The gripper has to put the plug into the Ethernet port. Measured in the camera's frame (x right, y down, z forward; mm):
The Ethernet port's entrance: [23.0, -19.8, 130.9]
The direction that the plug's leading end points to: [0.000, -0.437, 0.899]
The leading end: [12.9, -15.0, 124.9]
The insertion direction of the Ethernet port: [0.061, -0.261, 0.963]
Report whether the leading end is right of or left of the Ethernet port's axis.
left
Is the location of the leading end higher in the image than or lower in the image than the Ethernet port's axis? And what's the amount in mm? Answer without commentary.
lower, 3.0 mm
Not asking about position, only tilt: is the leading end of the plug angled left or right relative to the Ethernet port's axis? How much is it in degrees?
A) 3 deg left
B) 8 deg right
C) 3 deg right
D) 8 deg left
A
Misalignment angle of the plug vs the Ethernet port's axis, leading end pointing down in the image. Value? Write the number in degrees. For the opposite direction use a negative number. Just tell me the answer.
-11
